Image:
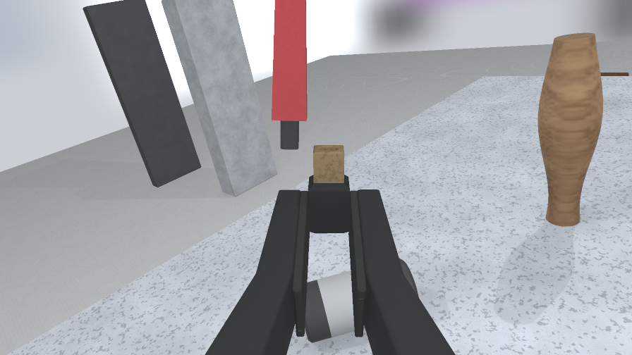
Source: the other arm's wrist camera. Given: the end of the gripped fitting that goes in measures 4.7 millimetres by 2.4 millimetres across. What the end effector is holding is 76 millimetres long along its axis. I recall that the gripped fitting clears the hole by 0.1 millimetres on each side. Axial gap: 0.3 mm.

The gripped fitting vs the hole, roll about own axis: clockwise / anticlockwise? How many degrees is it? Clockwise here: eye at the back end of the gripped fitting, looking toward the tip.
anticlockwise, 1 degree
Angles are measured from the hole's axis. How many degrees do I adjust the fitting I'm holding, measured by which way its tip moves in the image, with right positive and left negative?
3°
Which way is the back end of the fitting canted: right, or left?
It's canted right.
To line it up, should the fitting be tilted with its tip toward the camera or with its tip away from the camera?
Tilt it 9° with its tip away from the camera.
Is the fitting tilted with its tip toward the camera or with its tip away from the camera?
It's tilted 9° with its tip toward the camera.
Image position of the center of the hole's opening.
(328, 148)
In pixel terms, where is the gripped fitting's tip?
(289, 148)
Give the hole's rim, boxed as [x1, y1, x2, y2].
[319, 146, 338, 150]
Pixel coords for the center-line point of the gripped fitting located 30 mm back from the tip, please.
(290, 22)
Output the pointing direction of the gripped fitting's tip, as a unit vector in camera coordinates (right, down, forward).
[-0.03, 0.96, 0.28]
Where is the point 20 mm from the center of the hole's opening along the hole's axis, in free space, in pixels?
(328, 69)
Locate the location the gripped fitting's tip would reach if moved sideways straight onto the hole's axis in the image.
(328, 147)
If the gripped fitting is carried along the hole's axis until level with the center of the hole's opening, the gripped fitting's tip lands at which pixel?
(289, 149)
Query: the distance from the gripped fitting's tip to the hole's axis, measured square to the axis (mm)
10.0 mm
